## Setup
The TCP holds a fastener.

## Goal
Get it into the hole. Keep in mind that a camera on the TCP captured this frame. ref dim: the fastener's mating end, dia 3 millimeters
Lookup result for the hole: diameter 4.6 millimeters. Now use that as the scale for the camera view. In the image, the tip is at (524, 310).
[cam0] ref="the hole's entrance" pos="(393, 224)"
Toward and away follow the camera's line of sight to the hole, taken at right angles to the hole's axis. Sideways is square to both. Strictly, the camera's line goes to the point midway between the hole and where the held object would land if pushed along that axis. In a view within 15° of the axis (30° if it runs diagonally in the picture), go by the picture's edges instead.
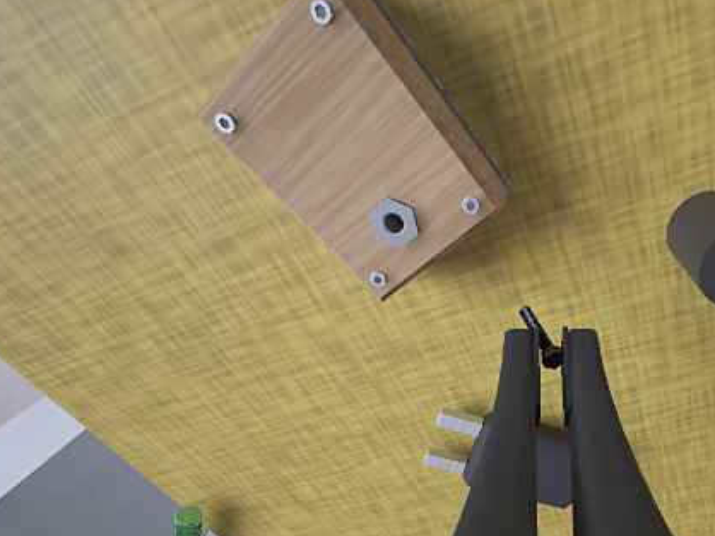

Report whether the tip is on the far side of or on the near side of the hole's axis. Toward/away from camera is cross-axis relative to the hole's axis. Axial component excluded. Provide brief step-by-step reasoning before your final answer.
Tip at (524, 310), hole at (393, 224)
Gap along the axis ≈ 6.3 mm
Pushed straight in, it lands at (524, 299)
Its miss has a component of 24.8 px to the far side
Scale that way ≈ 3.77 px/mm
Offset = 24.8 / 3.77 = 6.6 mm
So: Far side
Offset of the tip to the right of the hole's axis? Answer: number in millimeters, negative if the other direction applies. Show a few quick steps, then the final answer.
Tip at (524, 310), hole at (393, 224)
Gap along the axis ≈ 6.3 mm
Pushed straight in, it lands at (524, 299)
Its miss has a component of 148.0 px right
Scale that way ≈ 4.11 px/mm
Offset = 148.0 / 4.11 = 36.0 mm
So: 36.0
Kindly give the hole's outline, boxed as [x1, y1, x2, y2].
[383, 214, 403, 233]
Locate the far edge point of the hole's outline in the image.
(391, 232)
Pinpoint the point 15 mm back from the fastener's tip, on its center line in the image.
(543, 340)
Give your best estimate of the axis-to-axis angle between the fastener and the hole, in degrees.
16
